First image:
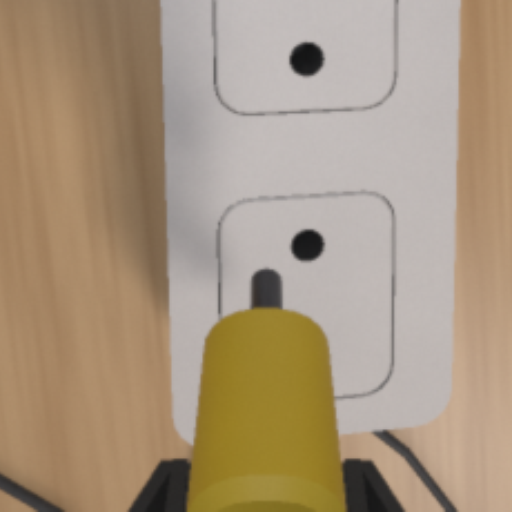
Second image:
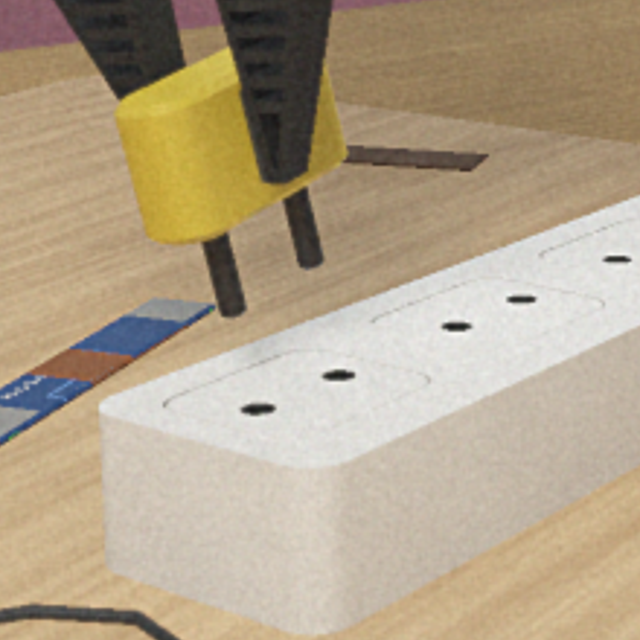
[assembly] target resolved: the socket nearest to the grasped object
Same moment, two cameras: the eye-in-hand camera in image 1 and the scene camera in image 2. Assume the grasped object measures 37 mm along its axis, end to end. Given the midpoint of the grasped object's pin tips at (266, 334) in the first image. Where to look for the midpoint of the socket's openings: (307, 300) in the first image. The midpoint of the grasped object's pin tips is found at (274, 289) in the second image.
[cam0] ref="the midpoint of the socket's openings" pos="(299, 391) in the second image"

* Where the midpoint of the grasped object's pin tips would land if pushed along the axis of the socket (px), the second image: (276, 374)
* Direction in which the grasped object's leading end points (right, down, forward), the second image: [0.20, 0.94, 0.28]
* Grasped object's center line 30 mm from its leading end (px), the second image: (229, 111)
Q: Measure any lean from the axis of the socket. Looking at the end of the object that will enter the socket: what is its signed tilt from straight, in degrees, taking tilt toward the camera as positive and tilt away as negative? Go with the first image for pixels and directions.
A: 8°
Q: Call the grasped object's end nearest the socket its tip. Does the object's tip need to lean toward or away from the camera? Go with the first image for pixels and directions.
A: It needs to lean away from the camera.
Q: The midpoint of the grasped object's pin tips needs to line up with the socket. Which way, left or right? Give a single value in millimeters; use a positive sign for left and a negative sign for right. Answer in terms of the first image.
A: -7
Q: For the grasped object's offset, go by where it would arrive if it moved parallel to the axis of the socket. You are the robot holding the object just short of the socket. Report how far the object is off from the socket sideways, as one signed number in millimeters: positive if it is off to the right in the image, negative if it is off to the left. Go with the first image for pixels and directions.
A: -7 mm
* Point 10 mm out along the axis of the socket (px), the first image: (319, 338)
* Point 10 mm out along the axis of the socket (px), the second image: (298, 330)
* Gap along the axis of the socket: 14 mm
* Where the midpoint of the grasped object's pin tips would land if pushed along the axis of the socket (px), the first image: (255, 280)
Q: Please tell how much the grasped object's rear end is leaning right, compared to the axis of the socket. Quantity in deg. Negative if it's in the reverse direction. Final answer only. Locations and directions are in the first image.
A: -9
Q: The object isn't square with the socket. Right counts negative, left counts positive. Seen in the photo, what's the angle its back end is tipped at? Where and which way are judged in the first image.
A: 9°
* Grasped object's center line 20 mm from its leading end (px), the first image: (266, 468)
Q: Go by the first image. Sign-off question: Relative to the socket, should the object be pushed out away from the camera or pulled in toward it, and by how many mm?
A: Out away from the camera, 6 mm
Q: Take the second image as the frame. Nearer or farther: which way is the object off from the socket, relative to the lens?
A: Farther
